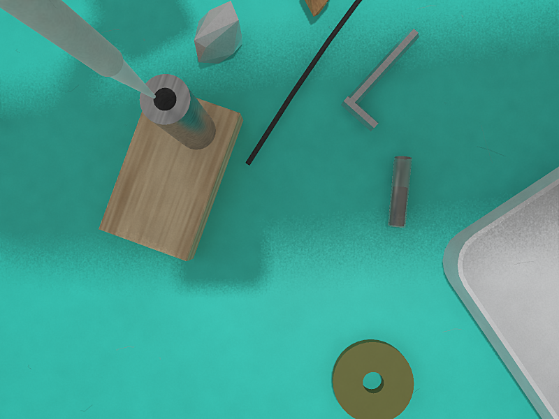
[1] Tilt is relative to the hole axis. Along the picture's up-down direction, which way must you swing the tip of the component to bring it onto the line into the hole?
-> Downward
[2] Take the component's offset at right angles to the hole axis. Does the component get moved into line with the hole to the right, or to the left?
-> right
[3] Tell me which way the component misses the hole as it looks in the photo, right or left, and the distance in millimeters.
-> Left, 1.8 millimeters
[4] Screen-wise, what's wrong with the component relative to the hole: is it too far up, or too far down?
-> It's too far down on the screen.
